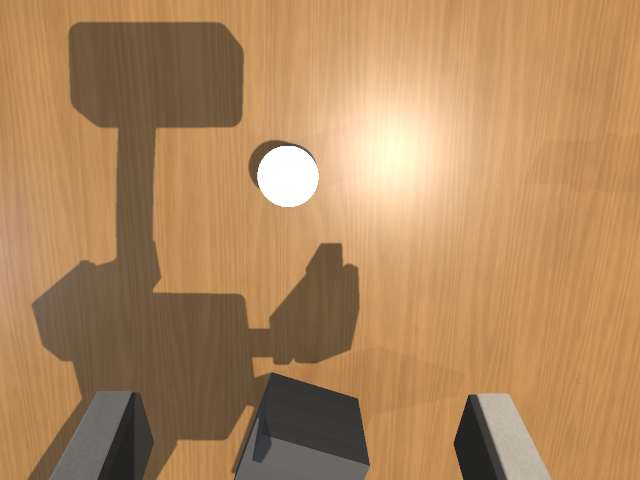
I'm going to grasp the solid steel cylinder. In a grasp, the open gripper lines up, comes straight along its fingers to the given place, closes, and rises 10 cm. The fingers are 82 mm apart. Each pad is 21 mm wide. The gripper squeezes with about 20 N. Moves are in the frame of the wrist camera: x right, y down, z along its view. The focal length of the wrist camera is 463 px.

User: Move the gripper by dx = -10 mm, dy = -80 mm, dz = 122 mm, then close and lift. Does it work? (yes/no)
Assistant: yes
